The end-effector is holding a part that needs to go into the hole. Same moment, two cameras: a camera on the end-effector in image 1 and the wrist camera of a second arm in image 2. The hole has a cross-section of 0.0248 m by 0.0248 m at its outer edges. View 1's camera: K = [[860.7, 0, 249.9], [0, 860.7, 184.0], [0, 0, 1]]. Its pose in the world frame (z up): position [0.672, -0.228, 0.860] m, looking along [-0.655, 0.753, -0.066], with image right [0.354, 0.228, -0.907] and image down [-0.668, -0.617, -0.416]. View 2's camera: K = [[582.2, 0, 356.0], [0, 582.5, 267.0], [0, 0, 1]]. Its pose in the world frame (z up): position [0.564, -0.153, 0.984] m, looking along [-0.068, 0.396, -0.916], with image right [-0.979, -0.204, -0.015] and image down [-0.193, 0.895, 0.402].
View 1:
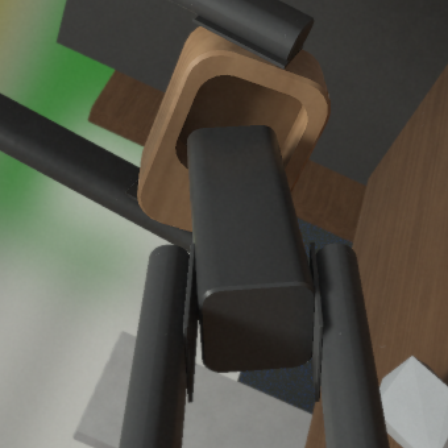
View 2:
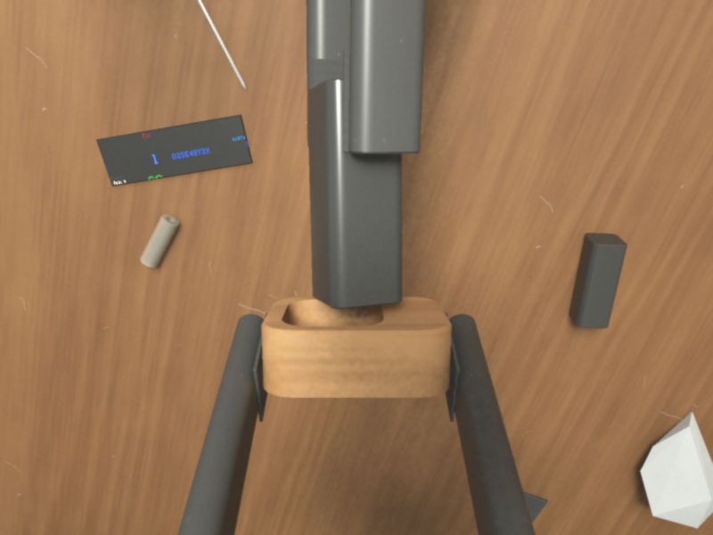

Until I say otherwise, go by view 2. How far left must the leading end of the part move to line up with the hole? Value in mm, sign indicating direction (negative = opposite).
5.8
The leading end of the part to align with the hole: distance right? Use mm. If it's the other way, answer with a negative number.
-5.8
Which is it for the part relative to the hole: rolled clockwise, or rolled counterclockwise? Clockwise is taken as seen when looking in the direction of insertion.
counterclockwise
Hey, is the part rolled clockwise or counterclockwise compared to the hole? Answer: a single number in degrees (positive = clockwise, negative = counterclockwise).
-23
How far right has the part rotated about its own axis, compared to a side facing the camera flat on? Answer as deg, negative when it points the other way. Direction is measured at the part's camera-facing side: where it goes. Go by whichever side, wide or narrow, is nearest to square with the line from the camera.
23
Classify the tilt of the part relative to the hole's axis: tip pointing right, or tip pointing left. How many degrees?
right, 1°
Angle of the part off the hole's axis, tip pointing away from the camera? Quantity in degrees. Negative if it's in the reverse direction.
-3
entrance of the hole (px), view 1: (241, 134)
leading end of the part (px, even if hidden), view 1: (232, 164)
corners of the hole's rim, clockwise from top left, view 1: (207, 66), (317, 104), (271, 196), (167, 163)
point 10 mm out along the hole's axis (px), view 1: (243, 158)
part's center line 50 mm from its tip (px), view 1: (257, 321)
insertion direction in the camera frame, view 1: [-0.05, -0.54, 0.84]
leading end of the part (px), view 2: (356, 299)
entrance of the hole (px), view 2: (333, 311)
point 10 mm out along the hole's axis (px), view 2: (333, 273)
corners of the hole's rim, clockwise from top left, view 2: (290, 299), (380, 299), (385, 326), (278, 326)
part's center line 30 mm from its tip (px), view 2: (354, 179)
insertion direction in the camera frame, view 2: [0.00, 0.98, 0.19]
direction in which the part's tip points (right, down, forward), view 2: [0.01, 0.99, 0.15]
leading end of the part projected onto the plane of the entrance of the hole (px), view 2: (356, 311)
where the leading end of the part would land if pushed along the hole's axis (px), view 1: (231, 156)
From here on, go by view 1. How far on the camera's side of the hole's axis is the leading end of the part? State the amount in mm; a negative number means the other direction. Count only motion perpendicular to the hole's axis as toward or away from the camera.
-5.3
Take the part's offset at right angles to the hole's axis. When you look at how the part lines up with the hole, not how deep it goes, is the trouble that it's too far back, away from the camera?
Yes
